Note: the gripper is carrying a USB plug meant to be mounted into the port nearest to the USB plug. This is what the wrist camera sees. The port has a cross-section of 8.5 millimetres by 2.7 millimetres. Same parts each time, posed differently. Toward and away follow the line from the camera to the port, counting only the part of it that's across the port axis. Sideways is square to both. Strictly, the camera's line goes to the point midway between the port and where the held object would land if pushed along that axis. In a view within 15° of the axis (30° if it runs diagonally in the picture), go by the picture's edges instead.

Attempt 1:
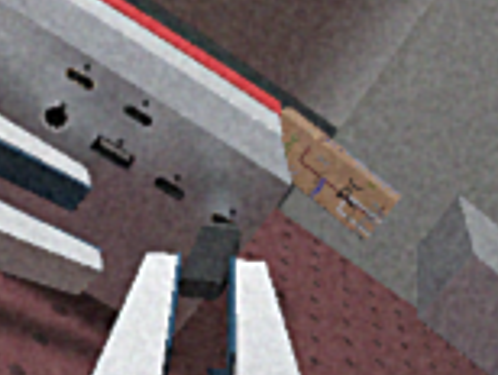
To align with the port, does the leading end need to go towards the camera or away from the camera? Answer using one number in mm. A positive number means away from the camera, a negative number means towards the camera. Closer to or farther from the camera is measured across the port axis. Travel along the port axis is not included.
0

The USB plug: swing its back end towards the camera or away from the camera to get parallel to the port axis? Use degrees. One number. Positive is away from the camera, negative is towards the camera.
+6

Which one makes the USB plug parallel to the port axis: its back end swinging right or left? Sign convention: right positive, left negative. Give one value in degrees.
+7
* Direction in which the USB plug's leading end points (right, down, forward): [0.24, -0.25, 0.94]
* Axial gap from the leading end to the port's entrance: 3 mm

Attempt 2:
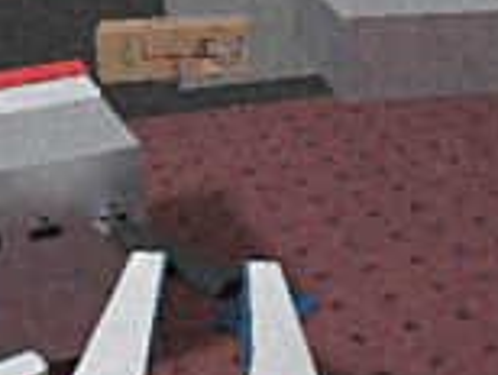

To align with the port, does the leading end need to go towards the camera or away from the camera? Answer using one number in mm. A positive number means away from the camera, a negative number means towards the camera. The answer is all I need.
+2

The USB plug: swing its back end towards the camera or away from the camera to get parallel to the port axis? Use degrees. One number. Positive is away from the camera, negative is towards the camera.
-15

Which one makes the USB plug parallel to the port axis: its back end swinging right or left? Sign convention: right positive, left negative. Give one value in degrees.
-24
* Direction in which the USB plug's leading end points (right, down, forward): [-0.69, -0.31, 0.66]
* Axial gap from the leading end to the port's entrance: 2 mm
